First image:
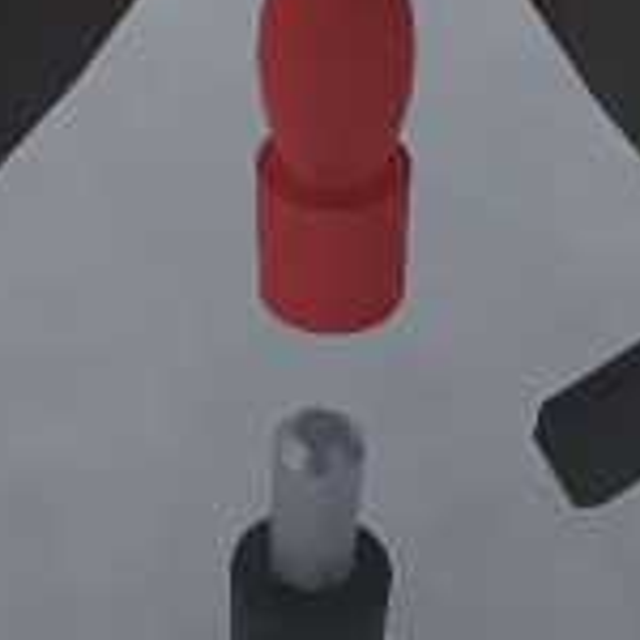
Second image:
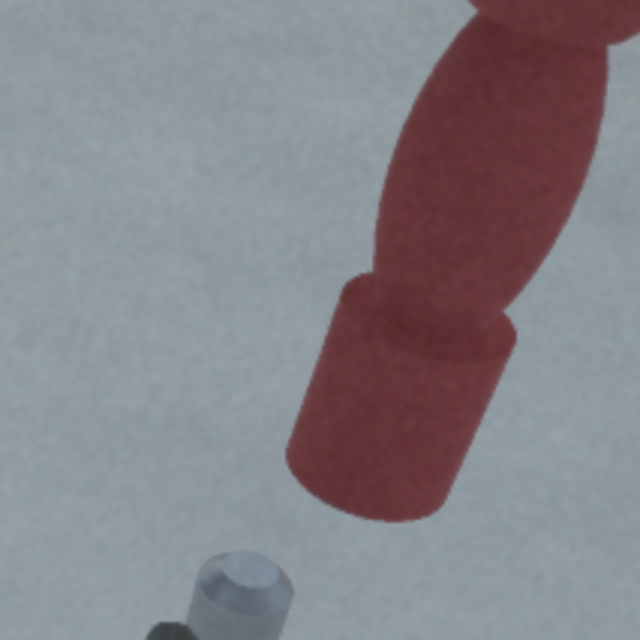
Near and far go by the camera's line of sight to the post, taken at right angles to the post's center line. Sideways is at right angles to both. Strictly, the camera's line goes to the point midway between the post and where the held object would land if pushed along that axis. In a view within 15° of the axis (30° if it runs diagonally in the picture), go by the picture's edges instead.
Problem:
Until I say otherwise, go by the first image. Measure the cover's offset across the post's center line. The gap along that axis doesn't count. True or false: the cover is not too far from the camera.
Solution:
False
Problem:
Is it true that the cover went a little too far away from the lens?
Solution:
Yes
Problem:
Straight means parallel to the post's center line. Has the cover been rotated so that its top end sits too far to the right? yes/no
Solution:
no
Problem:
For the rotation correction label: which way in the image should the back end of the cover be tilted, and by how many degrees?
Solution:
Right, 2°
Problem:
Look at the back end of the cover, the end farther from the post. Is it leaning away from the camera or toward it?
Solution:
Away
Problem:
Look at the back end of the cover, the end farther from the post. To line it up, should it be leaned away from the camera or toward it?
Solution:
Toward it
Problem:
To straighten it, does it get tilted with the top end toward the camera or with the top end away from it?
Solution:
Top toward
